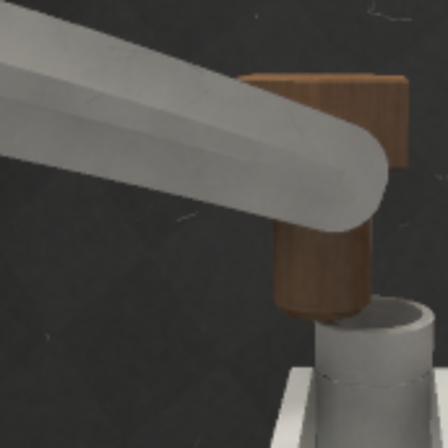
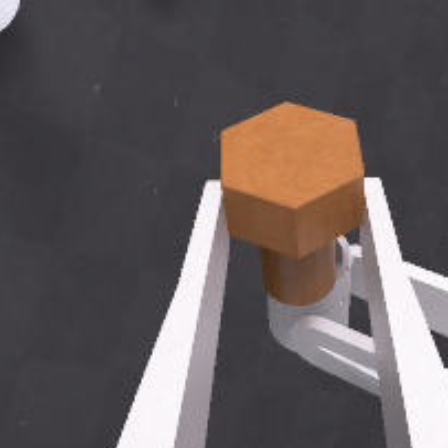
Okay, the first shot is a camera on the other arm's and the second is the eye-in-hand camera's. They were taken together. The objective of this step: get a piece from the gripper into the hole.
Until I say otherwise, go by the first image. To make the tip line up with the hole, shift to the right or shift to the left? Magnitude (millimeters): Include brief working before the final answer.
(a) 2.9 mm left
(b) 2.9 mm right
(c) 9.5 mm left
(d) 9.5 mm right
Tip at [322, 310], hole at [374, 313]
Gap along the axis ≈ 1.2 mm
Pushed straight in, it lands at [322, 317]
Its miss has a component of 51.8 px to the left
Scale that way ≈ 5.47 px/mm
Offset = 51.8 / 5.47 = 9.5 mm
So: d

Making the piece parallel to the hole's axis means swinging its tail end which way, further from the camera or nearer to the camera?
Nearer

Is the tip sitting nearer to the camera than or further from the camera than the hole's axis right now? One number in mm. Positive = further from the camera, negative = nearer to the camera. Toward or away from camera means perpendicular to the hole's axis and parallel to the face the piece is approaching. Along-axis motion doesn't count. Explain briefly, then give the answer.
The first image: tip at [322, 310], hole at [374, 313]
The second image: tip at [300, 282], hole at [307, 254]
Let g be the gap along the axis, d the offset away from the first image's camera, and s the offset to the right in the first image
s ≈ -9.5 mm
In the first image it looks 0.3 mm out along the axis: 0.95 g + 0.31 d + 0.01 s = 0.3
In the second image it looks -2.0 mm across the axis (right is positive): -0.9 d + 0.43 s = -2.0
Solving: g = 1.2 mm, d = -2.3 mm
So: -2.3
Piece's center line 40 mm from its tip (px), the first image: [323, 88]
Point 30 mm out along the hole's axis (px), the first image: [375, 151]
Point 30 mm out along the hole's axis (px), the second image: [306, 168]
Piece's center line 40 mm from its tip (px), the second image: [290, 158]
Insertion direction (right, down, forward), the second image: [0.03, 0.67, 0.75]
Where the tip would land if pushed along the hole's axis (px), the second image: [300, 285]

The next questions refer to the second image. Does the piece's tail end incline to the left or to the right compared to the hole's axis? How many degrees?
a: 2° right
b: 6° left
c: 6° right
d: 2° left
d

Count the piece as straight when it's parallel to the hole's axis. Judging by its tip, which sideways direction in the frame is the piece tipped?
Right
